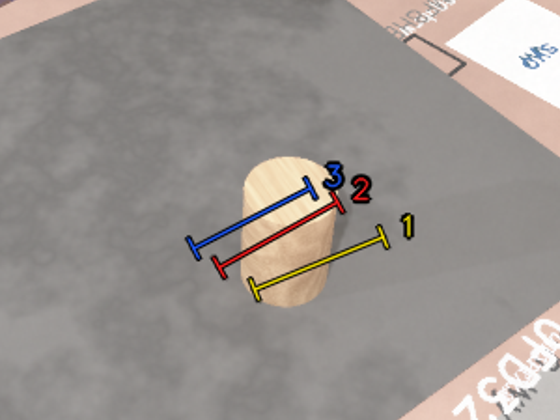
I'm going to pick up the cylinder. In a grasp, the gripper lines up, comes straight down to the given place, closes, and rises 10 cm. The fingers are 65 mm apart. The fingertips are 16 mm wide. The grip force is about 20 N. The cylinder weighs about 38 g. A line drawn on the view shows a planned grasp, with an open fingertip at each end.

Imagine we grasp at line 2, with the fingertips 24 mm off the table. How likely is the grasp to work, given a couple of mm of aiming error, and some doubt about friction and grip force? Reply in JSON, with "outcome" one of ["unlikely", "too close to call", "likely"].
{"outcome": "likely"}
